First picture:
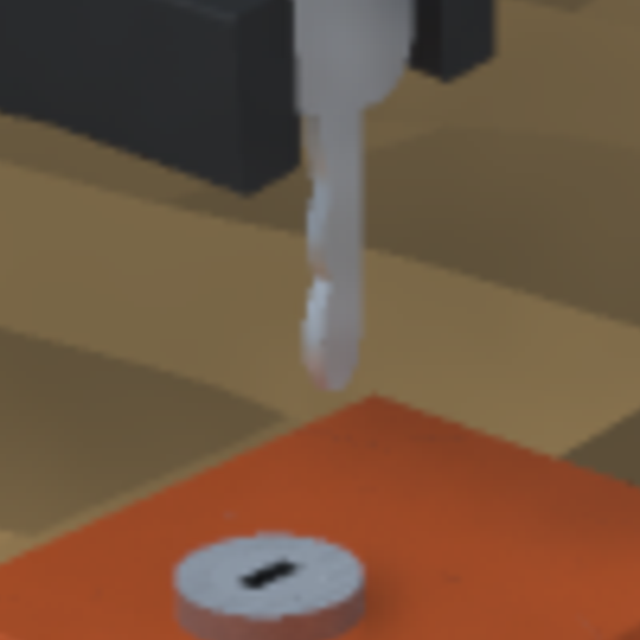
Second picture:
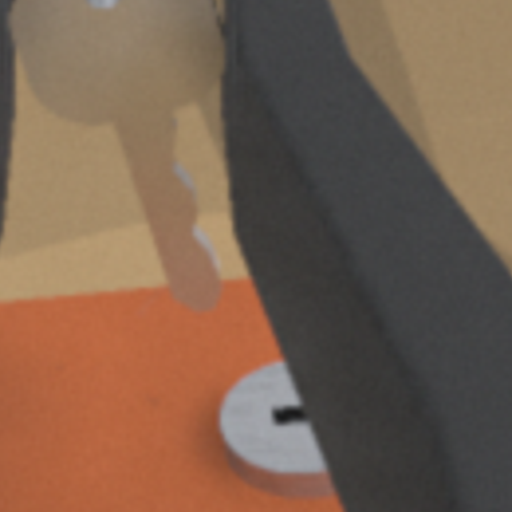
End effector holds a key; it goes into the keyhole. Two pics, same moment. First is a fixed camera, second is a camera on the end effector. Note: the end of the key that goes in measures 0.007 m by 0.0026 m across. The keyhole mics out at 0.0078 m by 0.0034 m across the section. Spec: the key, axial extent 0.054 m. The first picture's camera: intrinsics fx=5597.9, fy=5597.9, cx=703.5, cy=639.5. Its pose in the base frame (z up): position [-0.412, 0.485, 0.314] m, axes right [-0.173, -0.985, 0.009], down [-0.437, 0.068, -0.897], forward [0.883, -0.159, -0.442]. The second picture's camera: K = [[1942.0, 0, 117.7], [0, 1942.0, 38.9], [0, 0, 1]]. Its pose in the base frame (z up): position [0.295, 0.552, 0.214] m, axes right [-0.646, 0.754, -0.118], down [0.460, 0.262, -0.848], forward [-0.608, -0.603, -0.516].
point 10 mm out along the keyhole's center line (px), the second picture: (297, 354)

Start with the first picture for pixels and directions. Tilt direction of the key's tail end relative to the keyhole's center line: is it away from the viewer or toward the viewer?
away
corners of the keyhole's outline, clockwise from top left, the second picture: (271, 408), (332, 402), (334, 420), (273, 426)

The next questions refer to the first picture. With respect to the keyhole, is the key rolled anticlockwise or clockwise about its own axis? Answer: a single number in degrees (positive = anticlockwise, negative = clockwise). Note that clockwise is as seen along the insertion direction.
0
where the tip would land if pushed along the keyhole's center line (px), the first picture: (333, 544)
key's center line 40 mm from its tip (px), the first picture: (333, 33)
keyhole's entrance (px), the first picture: (268, 575)
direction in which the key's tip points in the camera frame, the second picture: [0.25, 0.78, 0.58]

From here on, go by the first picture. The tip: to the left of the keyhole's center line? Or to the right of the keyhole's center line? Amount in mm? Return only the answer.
right, 7.3 mm
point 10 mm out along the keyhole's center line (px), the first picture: (266, 494)

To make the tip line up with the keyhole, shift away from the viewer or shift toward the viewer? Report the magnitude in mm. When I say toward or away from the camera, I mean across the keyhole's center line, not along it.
toward, 7.6 mm

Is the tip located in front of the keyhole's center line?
no
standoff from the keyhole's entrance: 19.3 mm
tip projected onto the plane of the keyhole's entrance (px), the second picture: (220, 421)
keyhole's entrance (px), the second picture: (302, 414)
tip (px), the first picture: (329, 388)
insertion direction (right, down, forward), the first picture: [-0.01, 0.90, 0.44]
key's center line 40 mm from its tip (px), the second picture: (124, 49)
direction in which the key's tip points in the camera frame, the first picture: [-0.03, 0.96, 0.29]
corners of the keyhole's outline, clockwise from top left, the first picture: (233, 582), (281, 559), (303, 568), (255, 591)
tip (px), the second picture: (205, 303)

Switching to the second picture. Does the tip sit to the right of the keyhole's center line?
no

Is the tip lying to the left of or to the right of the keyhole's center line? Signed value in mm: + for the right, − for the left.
-10.5
